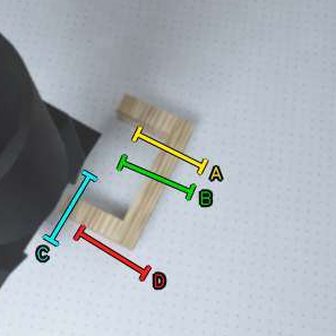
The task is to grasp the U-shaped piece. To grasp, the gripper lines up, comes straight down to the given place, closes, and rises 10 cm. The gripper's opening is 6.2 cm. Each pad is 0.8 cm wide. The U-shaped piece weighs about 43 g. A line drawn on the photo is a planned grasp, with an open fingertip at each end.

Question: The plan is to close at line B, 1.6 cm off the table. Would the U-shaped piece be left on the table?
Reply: No
